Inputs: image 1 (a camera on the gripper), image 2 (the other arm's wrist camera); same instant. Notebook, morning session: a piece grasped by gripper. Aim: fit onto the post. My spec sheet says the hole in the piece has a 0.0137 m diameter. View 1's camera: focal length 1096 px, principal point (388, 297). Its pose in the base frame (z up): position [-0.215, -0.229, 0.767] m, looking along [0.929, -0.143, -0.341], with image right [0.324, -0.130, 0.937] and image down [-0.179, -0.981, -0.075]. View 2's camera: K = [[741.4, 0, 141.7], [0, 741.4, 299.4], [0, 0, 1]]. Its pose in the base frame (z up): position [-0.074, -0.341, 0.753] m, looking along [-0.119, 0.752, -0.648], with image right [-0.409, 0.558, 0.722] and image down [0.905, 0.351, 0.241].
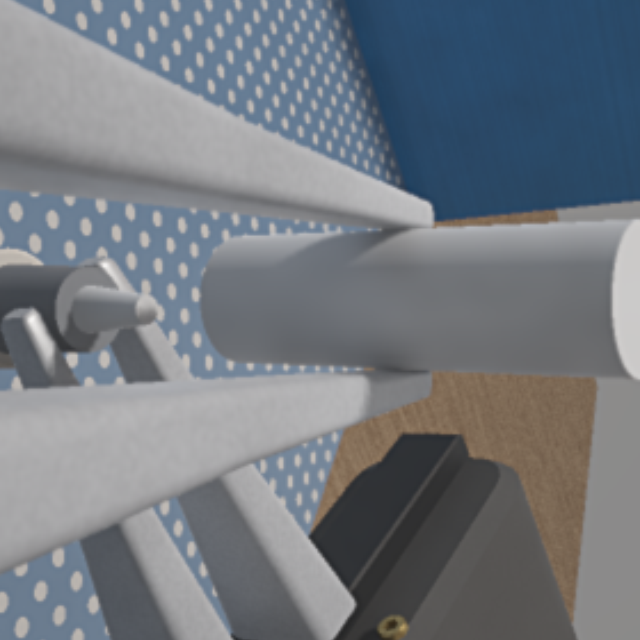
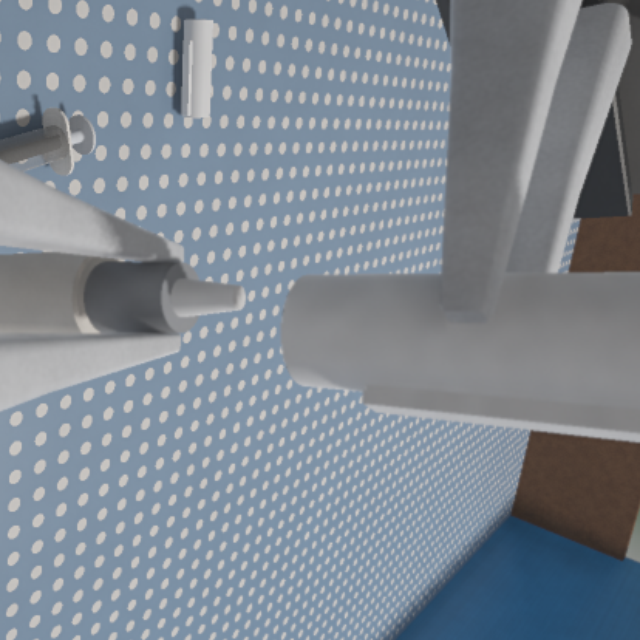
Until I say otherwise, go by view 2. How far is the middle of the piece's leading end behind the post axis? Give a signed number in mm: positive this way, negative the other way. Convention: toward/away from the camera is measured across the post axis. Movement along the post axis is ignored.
-1.2
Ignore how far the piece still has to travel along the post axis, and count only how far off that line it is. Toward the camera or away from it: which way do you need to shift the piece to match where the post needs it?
Away
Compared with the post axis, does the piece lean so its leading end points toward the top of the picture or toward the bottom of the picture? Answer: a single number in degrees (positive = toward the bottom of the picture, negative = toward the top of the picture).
-0.8
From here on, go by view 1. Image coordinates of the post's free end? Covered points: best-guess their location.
(147, 309)
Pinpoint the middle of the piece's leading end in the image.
(241, 299)
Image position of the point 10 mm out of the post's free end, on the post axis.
(204, 310)
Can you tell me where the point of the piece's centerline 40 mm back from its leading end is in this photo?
(531, 299)
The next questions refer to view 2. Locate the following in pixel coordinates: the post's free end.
(239, 297)
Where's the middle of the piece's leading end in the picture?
(306, 330)
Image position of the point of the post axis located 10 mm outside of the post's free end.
(298, 297)
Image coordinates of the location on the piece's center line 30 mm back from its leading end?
(540, 340)
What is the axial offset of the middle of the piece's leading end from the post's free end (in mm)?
11.9 mm
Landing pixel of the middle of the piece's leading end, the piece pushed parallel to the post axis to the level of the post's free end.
(234, 327)
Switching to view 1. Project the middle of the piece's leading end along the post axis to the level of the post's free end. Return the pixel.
(173, 299)
